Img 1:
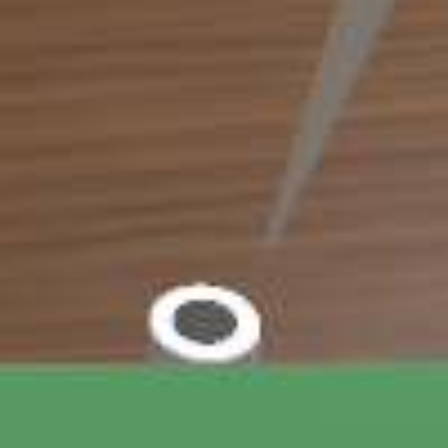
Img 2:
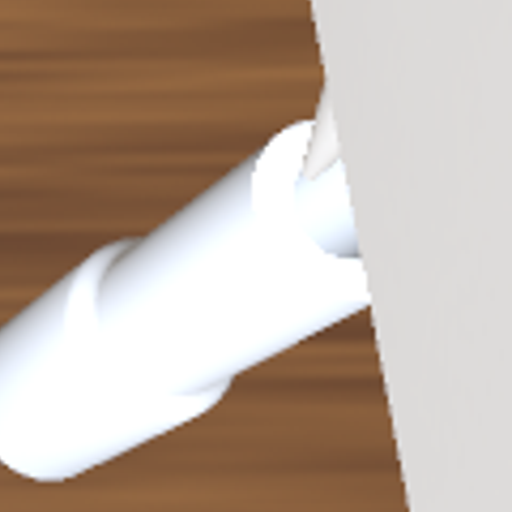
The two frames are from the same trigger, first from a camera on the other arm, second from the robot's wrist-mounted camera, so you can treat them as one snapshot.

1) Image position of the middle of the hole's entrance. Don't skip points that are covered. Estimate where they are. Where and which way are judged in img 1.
(204, 321)
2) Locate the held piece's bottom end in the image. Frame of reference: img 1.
(268, 244)
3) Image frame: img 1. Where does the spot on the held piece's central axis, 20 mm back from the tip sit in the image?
(314, 129)
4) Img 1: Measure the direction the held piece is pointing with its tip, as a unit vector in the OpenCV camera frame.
[-0.17, 0.73, 0.67]
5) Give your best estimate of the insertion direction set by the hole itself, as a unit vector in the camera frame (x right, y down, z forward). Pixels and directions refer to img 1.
[0.03, 0.72, 0.69]
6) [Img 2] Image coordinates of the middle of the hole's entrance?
(342, 207)
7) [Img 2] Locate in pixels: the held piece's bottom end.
(310, 170)
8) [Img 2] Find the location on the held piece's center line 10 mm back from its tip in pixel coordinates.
(327, 142)
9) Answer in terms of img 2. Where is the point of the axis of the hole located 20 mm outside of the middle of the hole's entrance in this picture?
(429, 151)
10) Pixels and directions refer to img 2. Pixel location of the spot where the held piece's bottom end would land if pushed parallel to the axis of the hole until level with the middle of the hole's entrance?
(257, 207)
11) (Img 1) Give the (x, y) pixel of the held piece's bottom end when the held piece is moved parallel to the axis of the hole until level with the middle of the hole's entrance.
(258, 317)
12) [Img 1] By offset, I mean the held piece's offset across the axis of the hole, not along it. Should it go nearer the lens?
Yes
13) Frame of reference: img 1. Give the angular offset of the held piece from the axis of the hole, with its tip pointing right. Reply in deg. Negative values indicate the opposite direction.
-11
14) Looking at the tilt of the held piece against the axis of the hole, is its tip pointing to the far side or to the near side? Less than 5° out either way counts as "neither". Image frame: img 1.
neither
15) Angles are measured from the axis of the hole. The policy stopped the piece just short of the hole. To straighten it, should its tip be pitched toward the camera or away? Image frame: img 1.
Its tip should be pitched away from the camera.
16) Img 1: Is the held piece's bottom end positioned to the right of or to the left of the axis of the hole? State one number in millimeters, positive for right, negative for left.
7.3
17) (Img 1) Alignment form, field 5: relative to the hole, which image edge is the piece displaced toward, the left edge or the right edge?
Right edge
